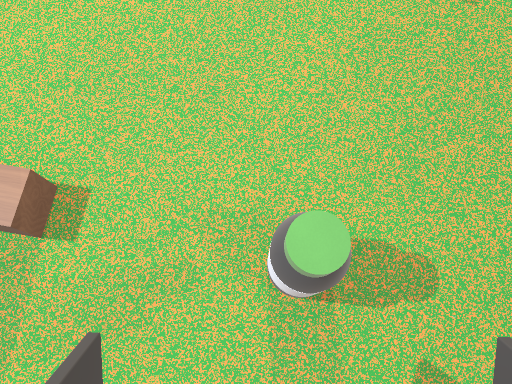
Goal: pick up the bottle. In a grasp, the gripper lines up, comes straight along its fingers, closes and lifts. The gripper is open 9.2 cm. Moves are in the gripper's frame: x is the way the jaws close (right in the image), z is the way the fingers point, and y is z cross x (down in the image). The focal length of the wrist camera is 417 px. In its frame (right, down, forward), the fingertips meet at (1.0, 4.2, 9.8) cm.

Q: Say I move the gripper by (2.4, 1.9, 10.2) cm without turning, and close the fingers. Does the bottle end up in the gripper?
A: No
